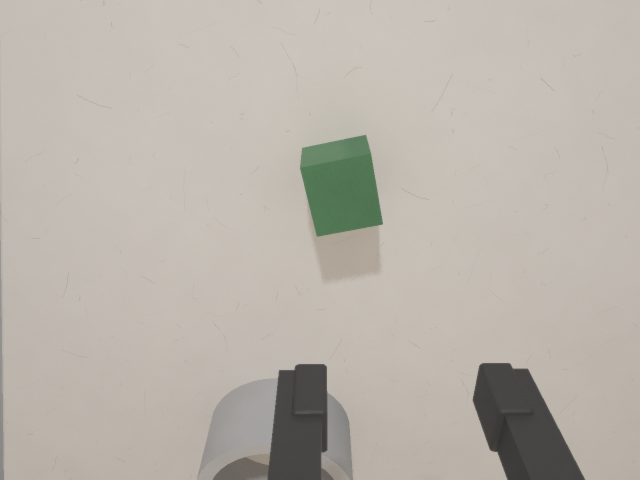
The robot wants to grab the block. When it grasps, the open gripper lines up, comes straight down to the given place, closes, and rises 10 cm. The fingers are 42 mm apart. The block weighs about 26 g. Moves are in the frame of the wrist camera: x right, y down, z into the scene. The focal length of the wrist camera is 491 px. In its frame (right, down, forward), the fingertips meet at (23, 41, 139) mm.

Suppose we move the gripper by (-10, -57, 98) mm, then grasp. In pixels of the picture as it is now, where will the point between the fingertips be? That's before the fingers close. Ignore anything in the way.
(347, 205)

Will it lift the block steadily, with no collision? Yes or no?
Yes

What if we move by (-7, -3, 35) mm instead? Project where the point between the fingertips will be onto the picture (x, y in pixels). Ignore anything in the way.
(364, 346)

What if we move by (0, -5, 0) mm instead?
(401, 365)

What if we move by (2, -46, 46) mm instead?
(386, 226)

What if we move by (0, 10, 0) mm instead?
(401, 416)

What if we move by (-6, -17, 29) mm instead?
(369, 308)

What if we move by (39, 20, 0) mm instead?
(540, 454)

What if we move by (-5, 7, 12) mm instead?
(379, 394)
